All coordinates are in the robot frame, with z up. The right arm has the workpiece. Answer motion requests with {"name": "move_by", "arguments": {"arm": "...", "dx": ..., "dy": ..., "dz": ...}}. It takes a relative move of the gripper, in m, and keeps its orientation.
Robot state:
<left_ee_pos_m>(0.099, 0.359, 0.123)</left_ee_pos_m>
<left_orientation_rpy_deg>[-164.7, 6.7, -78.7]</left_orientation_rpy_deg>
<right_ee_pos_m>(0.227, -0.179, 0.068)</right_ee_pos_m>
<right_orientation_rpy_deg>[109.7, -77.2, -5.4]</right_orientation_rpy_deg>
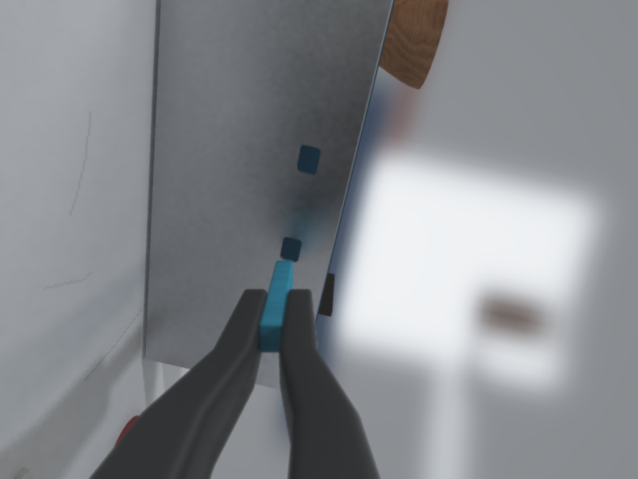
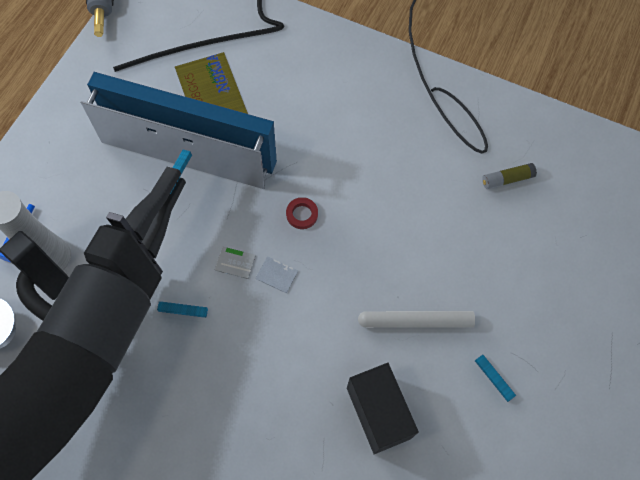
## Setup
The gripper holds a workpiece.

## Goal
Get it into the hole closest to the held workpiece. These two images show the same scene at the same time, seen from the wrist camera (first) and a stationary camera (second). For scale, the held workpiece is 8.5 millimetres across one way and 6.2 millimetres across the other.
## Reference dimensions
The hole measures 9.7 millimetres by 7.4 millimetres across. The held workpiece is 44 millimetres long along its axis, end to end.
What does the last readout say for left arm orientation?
[-164.7, 6.7, -78.7]
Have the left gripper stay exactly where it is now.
{"name": "move_by", "arguments": {"arm": "left", "dx": 0.000, "dy": 0.000, "dz": 0.000}}
